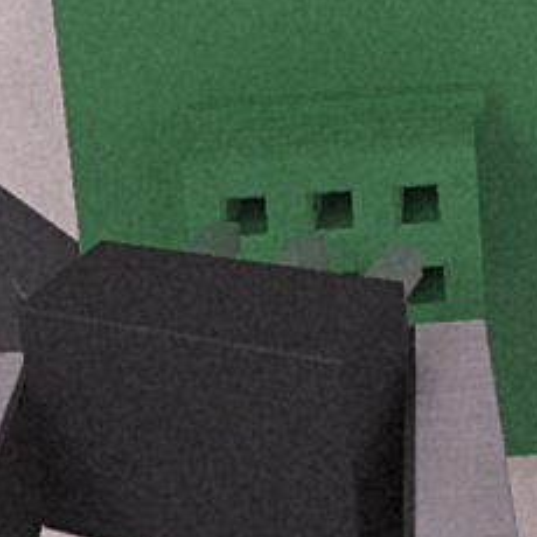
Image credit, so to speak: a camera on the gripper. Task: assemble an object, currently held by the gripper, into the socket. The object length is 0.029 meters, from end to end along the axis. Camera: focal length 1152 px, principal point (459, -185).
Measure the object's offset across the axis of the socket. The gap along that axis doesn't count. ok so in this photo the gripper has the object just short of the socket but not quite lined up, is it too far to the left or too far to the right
too far to the left
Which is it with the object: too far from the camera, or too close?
Too close to the camera, 6.1 mm.
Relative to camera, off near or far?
Near
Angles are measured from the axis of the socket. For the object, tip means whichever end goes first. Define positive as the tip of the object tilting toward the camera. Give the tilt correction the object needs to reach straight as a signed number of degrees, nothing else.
-6
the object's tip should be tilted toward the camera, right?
no
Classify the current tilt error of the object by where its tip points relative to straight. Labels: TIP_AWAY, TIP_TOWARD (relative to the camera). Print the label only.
TIP_TOWARD
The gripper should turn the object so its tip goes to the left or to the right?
So the tip goes to the left.
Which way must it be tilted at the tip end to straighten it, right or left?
left
